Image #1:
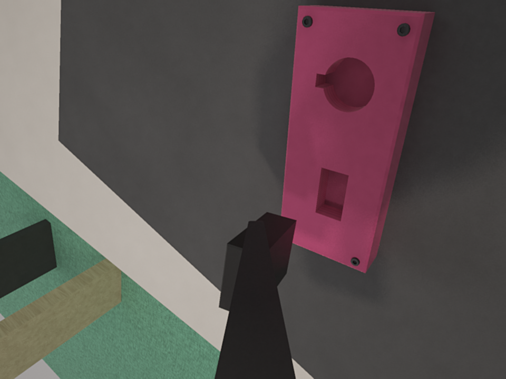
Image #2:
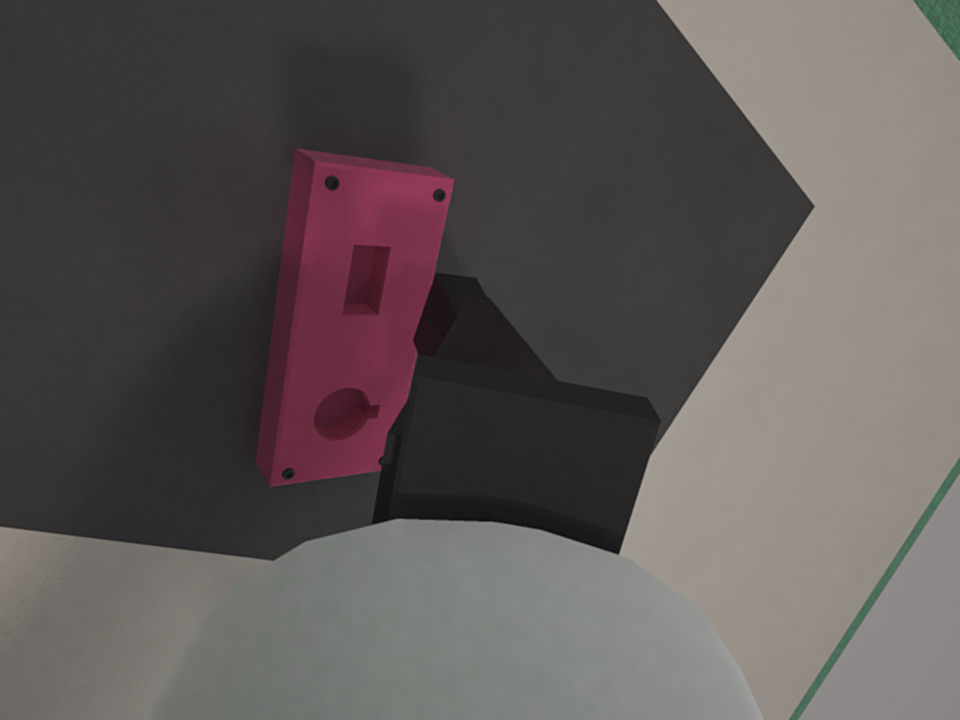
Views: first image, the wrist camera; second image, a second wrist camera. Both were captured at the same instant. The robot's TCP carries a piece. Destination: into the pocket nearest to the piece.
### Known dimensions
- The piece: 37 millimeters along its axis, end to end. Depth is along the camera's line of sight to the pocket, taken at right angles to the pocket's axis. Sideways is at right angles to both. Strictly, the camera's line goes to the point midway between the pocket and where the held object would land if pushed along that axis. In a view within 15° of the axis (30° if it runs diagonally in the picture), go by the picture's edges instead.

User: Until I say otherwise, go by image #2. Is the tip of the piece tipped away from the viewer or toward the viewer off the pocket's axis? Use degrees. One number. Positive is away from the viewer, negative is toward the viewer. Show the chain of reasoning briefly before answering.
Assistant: Tip at [443, 308]
10 mm back along its center line: [453, 328]
If it were straight, that would be at [461, 322]
The difference has a component of 1.1 px toward the viewer
At about 2.71 px/mm, that's 1.1 / 2.71 = 0.4 mm
Its tail end leans asin(0.4 / 10) = 2° that way, so its tip points away from the viewer
Answer: 2

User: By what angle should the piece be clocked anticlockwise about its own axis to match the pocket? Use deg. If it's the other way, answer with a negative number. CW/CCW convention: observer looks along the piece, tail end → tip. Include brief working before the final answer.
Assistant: Across its tip, its midline runs from [425, 306] to [461, 310]
Matched to the pocket, that would run from [425, 306] to [461, 310]
So it's rolled about 0°
Answer: 0

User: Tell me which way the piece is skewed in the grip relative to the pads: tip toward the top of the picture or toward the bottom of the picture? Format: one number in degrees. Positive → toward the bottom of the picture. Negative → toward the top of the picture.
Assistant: -16

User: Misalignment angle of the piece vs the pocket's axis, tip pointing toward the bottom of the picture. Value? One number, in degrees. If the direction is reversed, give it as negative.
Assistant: -17

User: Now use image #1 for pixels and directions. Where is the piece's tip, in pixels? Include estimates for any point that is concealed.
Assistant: [277, 242]

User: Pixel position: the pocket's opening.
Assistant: [331, 194]

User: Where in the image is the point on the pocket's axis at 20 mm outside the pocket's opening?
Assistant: [311, 212]

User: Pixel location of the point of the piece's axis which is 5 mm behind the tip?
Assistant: [273, 246]

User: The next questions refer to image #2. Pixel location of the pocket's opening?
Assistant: [366, 281]

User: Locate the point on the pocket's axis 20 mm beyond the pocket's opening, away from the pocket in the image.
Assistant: [393, 304]

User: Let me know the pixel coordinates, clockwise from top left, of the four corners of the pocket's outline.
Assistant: [354, 244], [391, 246], [378, 315], [342, 315]

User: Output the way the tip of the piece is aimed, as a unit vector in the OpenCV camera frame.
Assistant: [-0.31, -0.62, 0.72]

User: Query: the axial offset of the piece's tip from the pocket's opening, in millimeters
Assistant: 39.2 mm

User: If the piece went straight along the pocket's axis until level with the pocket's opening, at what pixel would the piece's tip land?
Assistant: [384, 262]

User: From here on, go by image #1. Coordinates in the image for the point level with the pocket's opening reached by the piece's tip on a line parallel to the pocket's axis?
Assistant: [319, 203]

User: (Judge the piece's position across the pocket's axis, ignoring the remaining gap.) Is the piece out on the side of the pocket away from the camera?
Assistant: Yes

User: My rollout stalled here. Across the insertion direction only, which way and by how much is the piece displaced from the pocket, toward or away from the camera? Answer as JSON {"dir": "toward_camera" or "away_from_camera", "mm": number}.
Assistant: {"dir": "away_from_camera", "mm": 8.4}
